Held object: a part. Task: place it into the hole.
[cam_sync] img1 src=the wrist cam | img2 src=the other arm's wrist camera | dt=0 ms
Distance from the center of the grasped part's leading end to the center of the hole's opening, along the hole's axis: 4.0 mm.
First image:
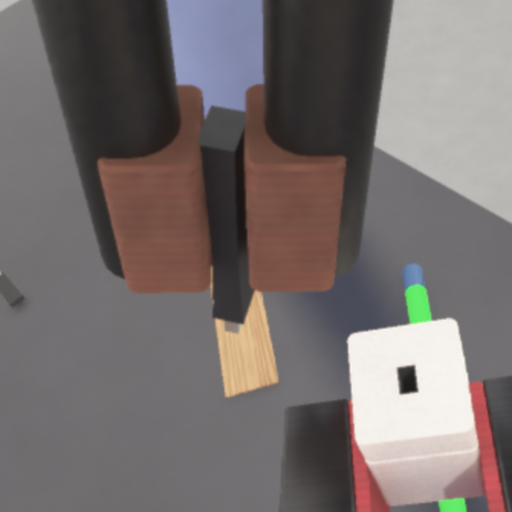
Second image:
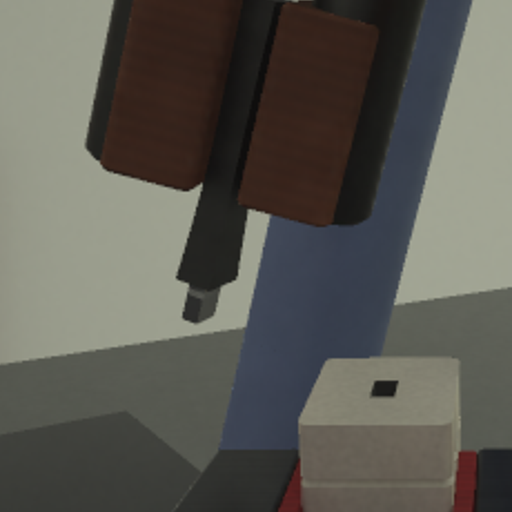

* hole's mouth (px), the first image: (407, 379)
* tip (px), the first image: (235, 322)
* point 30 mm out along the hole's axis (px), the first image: (366, 249)
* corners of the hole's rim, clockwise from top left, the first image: (397, 367), (414, 365), (417, 391), (400, 394)
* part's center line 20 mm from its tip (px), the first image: (229, 235)
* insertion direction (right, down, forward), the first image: [0.27, 0.56, 0.78]
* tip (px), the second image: (198, 317)
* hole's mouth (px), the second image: (384, 388)
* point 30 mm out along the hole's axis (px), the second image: (376, 109)
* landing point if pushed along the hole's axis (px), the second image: (200, 350)
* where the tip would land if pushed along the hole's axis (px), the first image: (243, 336)
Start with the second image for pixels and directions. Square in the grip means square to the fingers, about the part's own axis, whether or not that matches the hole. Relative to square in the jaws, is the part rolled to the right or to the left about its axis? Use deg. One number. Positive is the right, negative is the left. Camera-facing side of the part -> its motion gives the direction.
-15
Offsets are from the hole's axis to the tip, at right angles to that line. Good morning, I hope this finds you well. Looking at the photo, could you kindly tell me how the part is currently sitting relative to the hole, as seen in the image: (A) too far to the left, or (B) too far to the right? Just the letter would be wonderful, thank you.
A
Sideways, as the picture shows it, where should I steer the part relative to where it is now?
Further right
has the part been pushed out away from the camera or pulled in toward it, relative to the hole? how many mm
pushed out away from the camera, 16.0 mm
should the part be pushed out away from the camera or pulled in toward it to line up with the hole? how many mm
pulled in toward the camera, 16.0 mm
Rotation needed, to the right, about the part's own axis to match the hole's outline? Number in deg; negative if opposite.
15
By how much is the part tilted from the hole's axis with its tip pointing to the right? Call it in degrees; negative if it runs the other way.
-15
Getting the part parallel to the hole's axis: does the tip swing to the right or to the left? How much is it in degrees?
15 deg right
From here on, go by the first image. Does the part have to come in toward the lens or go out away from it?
in
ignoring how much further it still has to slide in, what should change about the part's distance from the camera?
make it closer
